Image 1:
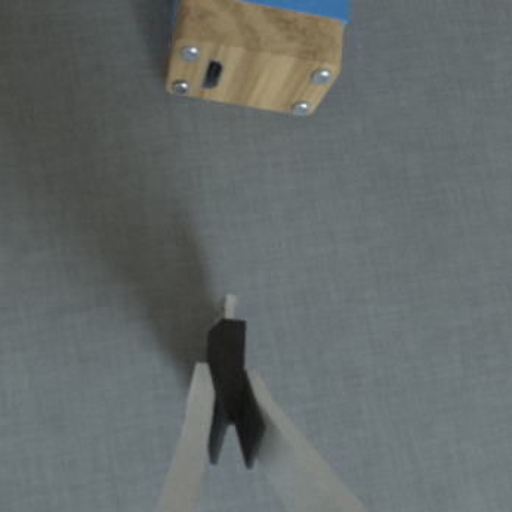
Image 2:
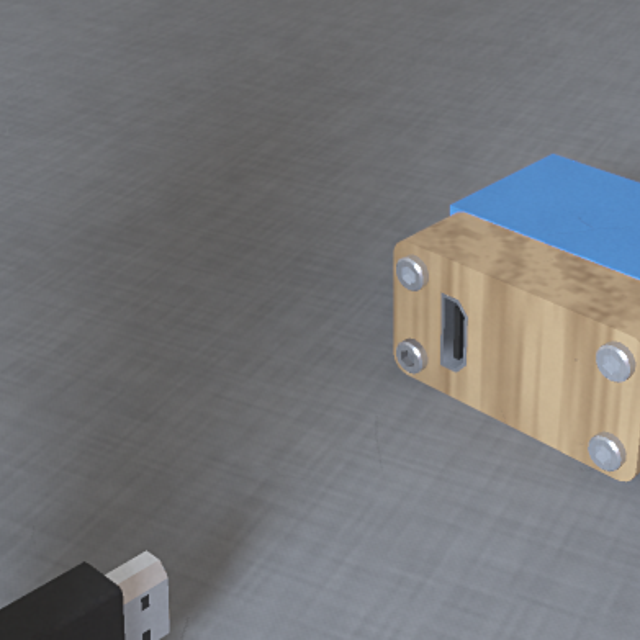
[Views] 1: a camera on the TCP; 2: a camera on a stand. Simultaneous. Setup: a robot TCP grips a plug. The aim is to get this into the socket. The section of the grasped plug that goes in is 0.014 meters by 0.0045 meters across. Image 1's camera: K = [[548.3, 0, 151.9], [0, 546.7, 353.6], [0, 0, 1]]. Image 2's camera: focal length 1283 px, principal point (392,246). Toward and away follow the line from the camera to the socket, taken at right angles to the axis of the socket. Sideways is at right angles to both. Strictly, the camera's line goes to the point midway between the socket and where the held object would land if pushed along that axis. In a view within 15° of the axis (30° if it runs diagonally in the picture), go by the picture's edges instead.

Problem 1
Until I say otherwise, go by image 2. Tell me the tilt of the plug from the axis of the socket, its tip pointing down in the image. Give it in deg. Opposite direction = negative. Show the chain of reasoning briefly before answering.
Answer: Tip at (159,597)
10 mm back along its center line: (101,633)
If it were straight, that would be at (100,635)
The difference has a component of 2.0 px up in the image
At about 7.49 px/mm, that's 2.0 / 7.49 = 0.3 mm
Its rear end leans asin(0.3 / 10) = 2° that way, so its tip points down in the image
Final answer: 2
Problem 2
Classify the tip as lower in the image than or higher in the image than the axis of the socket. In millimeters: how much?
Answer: 10.1 mm lower
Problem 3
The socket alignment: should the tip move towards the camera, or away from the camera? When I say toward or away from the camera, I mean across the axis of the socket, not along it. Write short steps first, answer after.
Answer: Image 2: tip at (159,597), socket at (454,335)
Image 1: tip at (227,300), socket at (212,75)
Let g be the gap along the axis, d the offset away from image 2's camera, and s the offset downward in image 2
s ≈ 10.1 mm
In image 2 it looks 54.3 mm out along the axis: 0.75 g + 0.66 d - 0.02 s = 54.3
In image 1 it looks 12.4 mm across the axis (right is positive): -0.8 d + 0.61 s = 12.4
Solving: g = 79.5 mm, d = -7.8 mm
Final answer: away
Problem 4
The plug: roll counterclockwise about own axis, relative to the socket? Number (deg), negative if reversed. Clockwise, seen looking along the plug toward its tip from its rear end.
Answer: -1
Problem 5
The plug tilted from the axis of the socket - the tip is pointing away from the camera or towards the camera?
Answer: away
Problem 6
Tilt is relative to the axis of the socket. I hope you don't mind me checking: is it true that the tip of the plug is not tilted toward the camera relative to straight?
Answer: Yes
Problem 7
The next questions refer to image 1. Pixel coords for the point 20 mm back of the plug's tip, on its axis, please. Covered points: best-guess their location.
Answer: (224,359)
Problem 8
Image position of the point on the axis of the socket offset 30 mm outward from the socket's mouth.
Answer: (204,155)
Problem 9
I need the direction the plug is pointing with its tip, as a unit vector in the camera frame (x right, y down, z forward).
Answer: [0.08, -0.97, 0.21]
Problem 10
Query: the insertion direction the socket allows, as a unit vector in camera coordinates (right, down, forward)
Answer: [0.11, -0.98, 0.15]
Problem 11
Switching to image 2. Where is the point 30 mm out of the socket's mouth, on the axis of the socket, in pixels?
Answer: (340,404)
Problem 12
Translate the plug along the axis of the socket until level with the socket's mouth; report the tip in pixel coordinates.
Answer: (508,366)
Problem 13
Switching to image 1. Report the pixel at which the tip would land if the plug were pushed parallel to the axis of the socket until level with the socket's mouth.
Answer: (247,83)
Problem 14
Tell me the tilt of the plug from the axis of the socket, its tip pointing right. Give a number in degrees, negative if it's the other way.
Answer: -2
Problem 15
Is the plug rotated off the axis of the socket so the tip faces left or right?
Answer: left
